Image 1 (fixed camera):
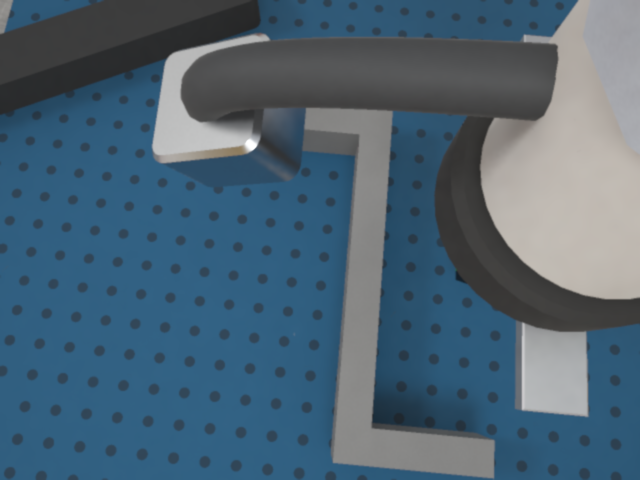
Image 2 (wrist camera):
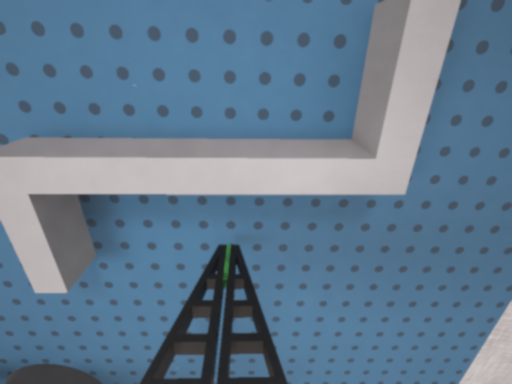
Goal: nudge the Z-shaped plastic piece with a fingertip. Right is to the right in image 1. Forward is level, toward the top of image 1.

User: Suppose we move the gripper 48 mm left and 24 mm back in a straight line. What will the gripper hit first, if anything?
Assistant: The Z-shaped plastic piece
